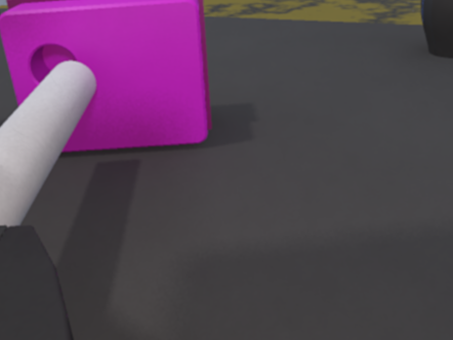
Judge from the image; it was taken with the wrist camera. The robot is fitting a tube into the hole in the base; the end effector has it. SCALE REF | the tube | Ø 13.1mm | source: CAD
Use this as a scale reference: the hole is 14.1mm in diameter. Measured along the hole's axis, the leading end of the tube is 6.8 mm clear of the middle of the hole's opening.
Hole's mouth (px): (53, 68)
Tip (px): (73, 83)
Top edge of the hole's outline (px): (50, 45)
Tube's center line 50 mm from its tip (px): (6, 175)
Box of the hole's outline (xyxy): [29, 45, 77, 90]
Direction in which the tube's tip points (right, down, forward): [-0.01, -0.40, 0.92]
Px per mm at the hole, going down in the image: 3.2
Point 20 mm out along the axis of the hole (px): (31, 92)
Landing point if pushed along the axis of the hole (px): (78, 75)
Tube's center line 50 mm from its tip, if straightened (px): (6, 175)
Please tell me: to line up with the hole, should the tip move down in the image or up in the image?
Up
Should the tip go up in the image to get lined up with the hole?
Yes
